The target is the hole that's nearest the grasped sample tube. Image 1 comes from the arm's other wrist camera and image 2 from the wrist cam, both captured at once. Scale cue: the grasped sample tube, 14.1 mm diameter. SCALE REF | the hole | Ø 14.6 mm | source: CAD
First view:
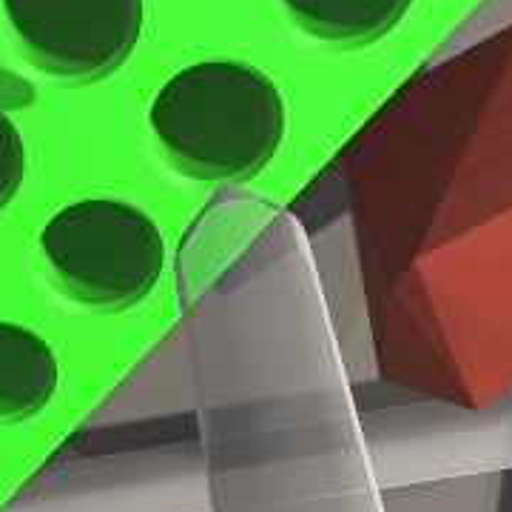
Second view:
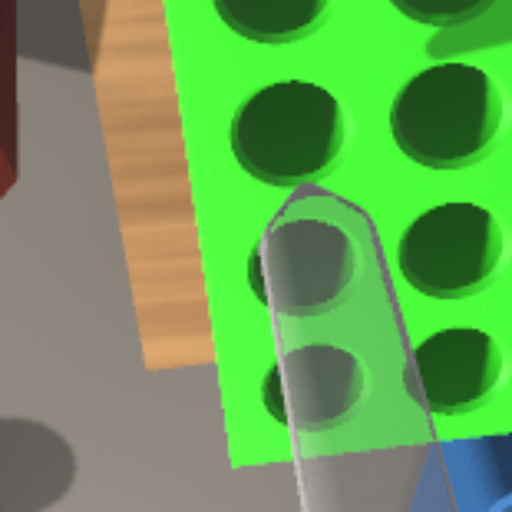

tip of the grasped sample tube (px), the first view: [228, 198]
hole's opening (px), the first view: [211, 126]
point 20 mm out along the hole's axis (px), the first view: [231, 214]
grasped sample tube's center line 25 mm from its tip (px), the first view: [256, 327]
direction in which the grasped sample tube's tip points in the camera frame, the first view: [-0.04, -0.69, 0.72]
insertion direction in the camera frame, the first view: [-0.04, -0.69, 0.72]
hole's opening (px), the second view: [292, 133]
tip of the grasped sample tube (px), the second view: [307, 194]
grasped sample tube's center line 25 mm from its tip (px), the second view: [333, 306]
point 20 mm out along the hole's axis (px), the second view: [310, 207]
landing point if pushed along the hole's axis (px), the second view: [292, 133]
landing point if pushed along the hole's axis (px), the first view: [212, 126]
